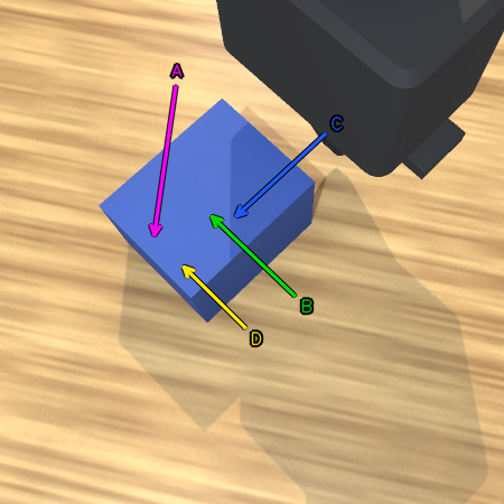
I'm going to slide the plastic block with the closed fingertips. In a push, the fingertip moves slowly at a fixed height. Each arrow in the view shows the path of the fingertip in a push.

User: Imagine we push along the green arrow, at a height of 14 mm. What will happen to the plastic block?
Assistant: It slides along with almost no turn.
